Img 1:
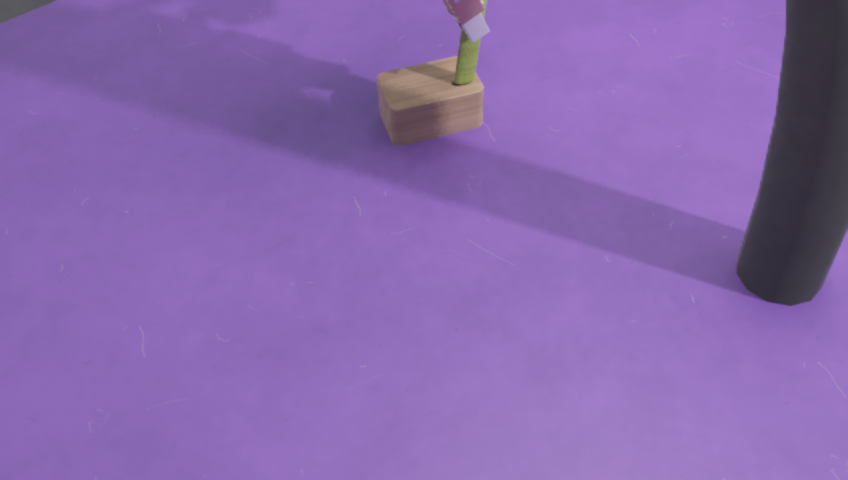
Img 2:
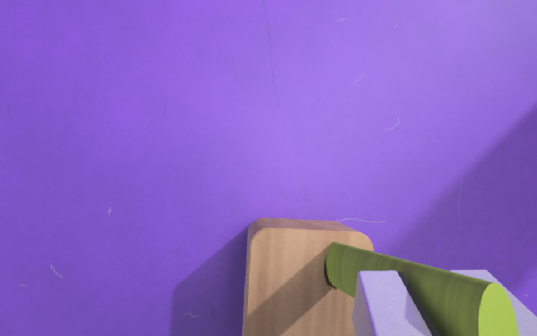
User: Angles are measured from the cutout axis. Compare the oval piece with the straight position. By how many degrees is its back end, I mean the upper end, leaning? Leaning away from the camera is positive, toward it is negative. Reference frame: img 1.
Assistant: -3°

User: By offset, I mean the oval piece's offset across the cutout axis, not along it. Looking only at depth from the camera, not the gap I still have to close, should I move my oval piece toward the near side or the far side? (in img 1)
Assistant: Toward the near side.

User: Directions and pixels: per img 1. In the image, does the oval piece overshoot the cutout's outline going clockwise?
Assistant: No.

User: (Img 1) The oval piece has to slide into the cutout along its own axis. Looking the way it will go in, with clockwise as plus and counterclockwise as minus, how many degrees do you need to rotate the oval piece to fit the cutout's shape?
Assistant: +3°

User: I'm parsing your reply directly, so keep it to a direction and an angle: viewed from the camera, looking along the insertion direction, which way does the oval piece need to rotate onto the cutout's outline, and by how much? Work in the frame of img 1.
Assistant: clockwise 3°

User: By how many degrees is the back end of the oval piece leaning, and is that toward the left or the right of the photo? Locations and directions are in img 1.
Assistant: 7°, toward the right.

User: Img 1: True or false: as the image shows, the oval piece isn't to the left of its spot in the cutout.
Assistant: True
